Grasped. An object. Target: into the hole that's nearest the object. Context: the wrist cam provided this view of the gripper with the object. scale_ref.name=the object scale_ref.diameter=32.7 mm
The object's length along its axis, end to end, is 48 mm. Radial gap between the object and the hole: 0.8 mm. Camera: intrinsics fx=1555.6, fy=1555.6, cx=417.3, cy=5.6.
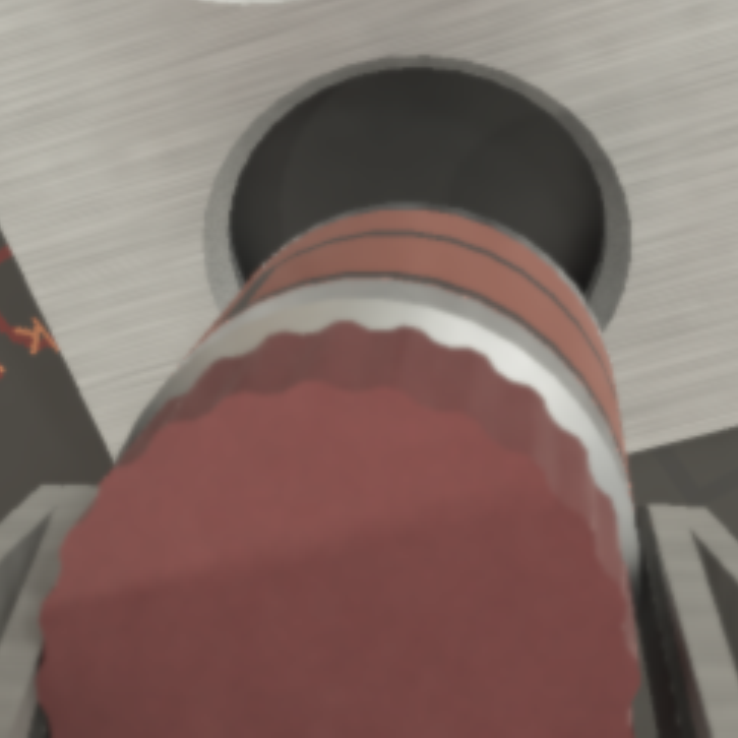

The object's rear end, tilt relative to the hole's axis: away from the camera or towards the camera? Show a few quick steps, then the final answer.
If it were straight, the object would be seen about 37° from end-on
It's seen about 18° from end-on
Its rear end leans 37 - 18 = 19° towards the camera, so its leading end points away from the camera
Answer: towards

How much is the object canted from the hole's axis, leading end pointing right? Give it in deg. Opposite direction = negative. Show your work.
Leading end at [413, 396]
30 mm back along its center line: [372, 541]
If it were straight, that would be at [412, 686]
The difference has a component of 39.9 px left
At about 15.84 px/mm, that's 39.9 / 15.84 = 2.5 mm
Its rear end leans asin(2.5 / 30) = 5° that way, so its leading end points right
Answer: 5

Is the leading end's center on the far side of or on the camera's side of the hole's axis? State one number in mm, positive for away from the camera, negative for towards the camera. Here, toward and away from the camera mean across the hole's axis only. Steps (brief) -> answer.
Leading end at [413, 396], hole at [417, 250]
Gap along the axis ≈ 15.0 mm
Pushed straight in, it lands at [414, 294]
Its miss has a component of 43.4 px away from the camera
Scale that way ≈ 9.52 px/mm
Offset = 43.4 / 9.52 = 4.6 mm
Answer: 4.6

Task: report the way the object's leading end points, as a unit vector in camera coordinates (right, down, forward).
[0.08, -0.05, 1.00]

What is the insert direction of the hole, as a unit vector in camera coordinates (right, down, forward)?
[0.00, -0.39, 0.92]
